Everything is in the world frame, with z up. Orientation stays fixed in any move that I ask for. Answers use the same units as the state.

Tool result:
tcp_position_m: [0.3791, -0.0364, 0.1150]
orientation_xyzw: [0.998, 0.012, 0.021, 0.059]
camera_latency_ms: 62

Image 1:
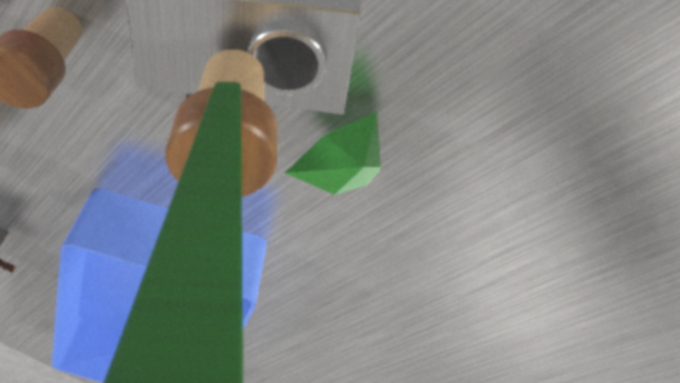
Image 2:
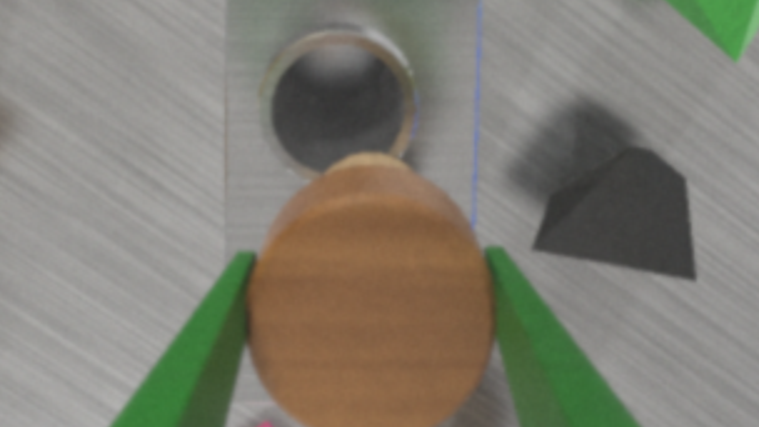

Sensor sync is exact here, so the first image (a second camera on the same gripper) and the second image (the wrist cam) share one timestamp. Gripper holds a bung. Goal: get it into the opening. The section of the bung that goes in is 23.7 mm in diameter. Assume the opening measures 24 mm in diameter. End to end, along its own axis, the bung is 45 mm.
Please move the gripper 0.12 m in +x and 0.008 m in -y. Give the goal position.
[0.4991, -0.0444, 0.1150]
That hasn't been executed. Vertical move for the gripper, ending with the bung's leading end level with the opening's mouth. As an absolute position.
[0.3791, -0.0364, 0.1126]
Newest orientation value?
[0.998, 0.012, 0.021, 0.059]
